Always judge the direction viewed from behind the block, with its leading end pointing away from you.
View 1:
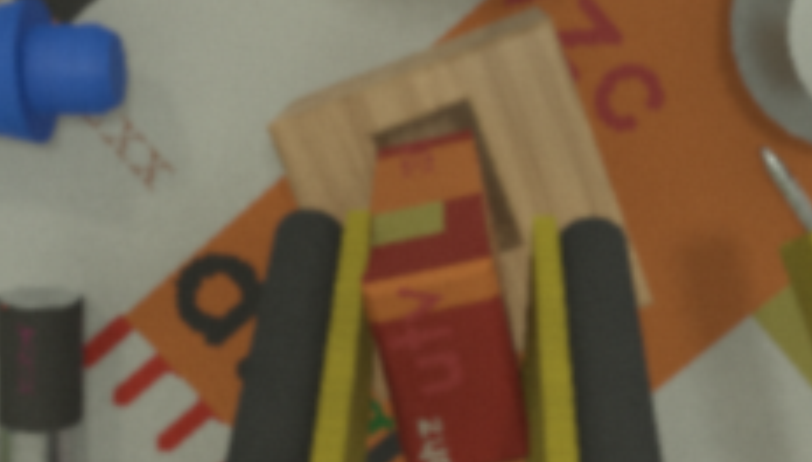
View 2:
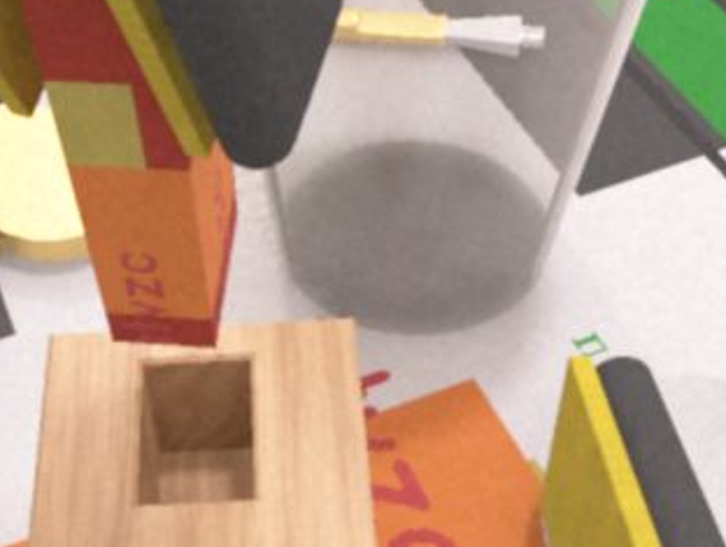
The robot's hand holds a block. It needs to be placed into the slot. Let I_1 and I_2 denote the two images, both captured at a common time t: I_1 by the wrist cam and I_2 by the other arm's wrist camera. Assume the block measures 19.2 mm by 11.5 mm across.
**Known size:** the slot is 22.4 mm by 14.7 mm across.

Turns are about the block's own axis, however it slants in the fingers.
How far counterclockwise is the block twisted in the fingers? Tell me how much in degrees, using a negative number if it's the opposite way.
14
